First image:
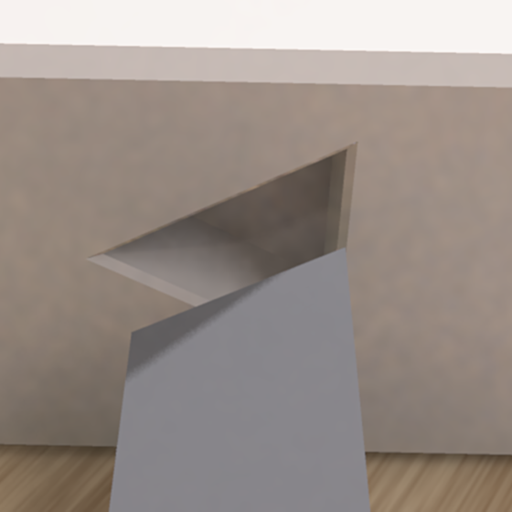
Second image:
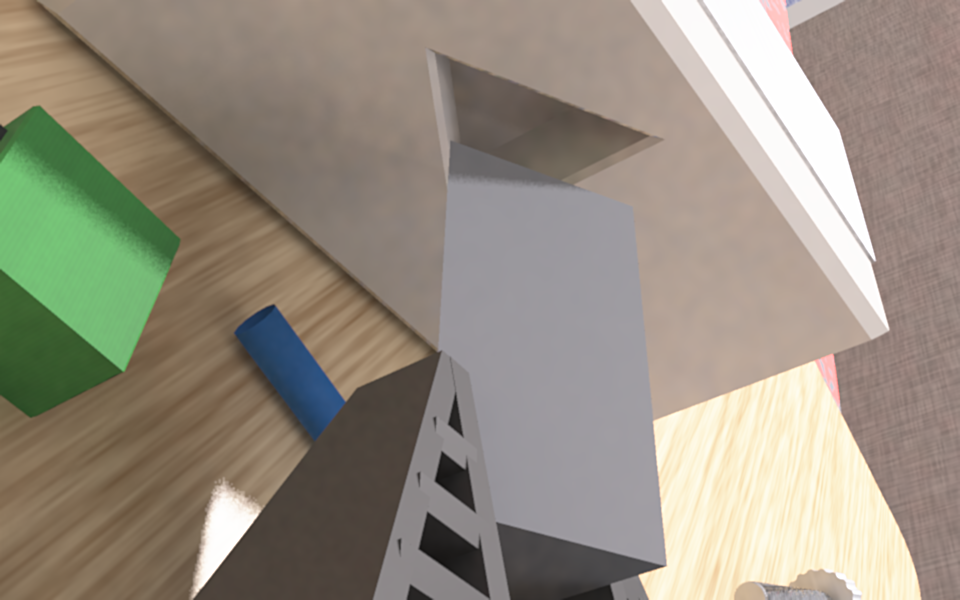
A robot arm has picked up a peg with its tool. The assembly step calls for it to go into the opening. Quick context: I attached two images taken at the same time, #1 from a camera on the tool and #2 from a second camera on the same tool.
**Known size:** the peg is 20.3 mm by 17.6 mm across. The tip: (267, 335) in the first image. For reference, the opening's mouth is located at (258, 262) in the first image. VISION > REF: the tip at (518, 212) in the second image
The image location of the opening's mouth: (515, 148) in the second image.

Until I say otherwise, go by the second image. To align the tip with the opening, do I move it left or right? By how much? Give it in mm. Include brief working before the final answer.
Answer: Tip at (518, 212), opening at (515, 148)
Gap along the axis ≈ 9.1 mm
Pushed straight in, it lands at (517, 154)
Its miss has a component of 2.6 px right
Scale that way ≈ 9.29 px/mm
Offset = 2.6 / 9.29 = 0.3 mm
Final answer: left, 0.3 mm
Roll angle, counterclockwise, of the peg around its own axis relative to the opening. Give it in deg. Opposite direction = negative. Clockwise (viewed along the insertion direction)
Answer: 0
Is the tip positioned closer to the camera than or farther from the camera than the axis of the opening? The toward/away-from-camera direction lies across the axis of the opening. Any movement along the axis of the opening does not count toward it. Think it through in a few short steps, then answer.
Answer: The second image: tip at (518, 212), opening at (515, 148)
The first image: tip at (267, 335), opening at (258, 262)
Let g be the gap along the axis, d the offset away from the second image's camera, and s the offset to the right in the second image
s ≈ 0.3 mm
In the second image it looks 6.6 mm out along the axis: 0.65 g + 0.76 d = 6.6
In the first image it looks 0.8 mm across the axis (right is positive): 0.81 d + 0.58 s = 0.8
Solving: g = 9.3 mm, d = 0.8 mm
Final answer: farther
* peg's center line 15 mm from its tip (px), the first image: (269, 477)
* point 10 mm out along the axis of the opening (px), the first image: (258, 340)
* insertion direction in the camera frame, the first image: [0.01, -0.65, 0.76]
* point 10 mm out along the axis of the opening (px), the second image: (515, 213)
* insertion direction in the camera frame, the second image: [0.02, -0.74, 0.67]
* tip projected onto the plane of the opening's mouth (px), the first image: (267, 264)
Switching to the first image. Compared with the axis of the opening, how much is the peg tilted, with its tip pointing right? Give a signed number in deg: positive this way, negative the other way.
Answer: 0
